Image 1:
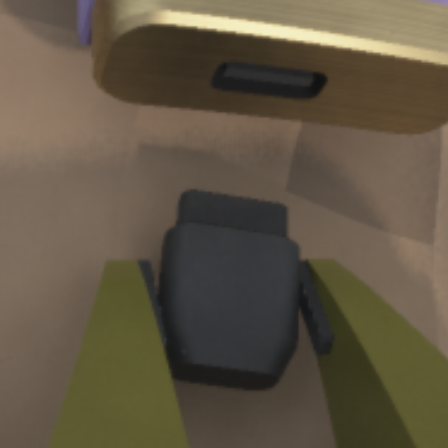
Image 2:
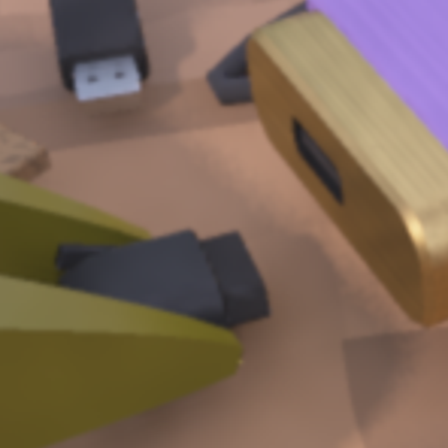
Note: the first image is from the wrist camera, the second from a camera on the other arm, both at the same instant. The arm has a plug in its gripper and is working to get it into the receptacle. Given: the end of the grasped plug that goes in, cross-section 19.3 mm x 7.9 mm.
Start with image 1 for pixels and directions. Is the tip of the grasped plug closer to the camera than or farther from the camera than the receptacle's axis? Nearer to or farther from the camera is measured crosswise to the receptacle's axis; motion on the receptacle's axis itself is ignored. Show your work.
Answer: Image 1: tip at x=232, y=206, receptacle at x=269, y=81
Image 2: tip at x=254, y=272, receptacle at x=317, y=160
Let g be the gap along the axis, d the offset away from image 1's camera, and s the offset to the right in image 1
s ≈ -9.1 mm
In image 1 it looks 20.9 mm out along the axis: 0.82 g + 0.56 d + 0.02 s = 20.9
In image 2 it looks 14.5 mm across the axis (down is positive): 0.96 d + 0.27 s = 14.5
Solving: g = 13.6 mm, d = 17.7 mm
So: Farther
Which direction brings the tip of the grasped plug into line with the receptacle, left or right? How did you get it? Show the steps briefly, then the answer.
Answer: Tip at x=232, y=206, receptacle at x=269, y=81
Gap along the axis ≈ 13.4 mm
Pushed straight in, it lands at x=225, y=141
Its miss has a component of 51.8 px left
Scale that way ≈ 5.68 px/mm
Offset = 51.8 / 5.68 = 9.1 mm
So: Right
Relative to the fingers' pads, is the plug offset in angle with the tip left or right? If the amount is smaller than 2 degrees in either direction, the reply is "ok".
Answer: Right
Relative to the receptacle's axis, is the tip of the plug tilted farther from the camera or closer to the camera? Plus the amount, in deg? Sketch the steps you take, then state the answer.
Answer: Tip at x=232, y=206
30 mm back along its center line: x=223, y=367
If it were straight, that would be at x=246, y=369
The difference has a component of 2.5 px closer to the camera
At about 1.68 px/mm, that's 2.5 / 1.68 = 1.5 mm
Its back end leans asin(1.5 / 30) = 3° that way, so its tip points farther from the camera
So: Farther, 3 degrees
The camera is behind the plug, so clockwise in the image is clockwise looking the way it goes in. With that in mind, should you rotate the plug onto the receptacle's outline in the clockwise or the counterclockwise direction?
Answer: Rotate it in the clockwise direction.
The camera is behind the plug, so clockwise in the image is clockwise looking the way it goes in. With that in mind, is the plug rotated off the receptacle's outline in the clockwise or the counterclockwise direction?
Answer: It's rotated off in the counterclockwise direction.
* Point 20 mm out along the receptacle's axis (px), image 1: x=285, y=187
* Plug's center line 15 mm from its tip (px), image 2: x=169, y=295
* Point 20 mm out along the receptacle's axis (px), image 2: x=206, y=199
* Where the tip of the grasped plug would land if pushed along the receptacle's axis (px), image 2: x=324, y=246
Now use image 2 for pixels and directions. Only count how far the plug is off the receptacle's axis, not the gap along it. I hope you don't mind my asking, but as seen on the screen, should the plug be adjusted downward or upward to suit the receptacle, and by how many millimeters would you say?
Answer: Upward, 14.2 mm
